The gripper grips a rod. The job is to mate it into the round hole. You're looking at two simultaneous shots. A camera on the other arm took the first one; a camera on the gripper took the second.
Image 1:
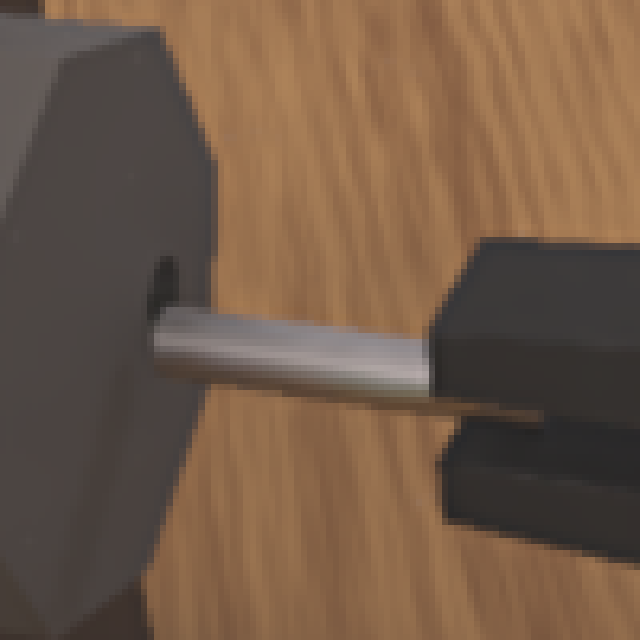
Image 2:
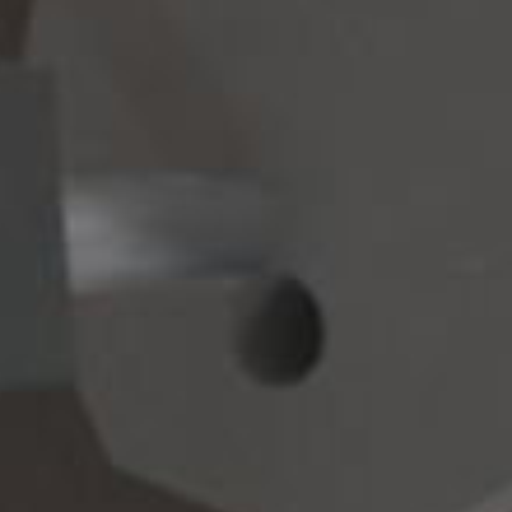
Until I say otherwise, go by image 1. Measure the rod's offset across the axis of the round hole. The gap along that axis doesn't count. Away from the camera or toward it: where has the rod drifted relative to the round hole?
Toward it
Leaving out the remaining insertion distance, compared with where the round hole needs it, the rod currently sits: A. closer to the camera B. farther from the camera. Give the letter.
A
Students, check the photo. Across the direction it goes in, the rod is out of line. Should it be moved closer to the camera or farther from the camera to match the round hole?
Farther
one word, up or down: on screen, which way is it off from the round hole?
down
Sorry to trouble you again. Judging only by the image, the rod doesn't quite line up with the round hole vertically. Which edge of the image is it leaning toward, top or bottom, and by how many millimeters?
Bottom, 4.8 mm
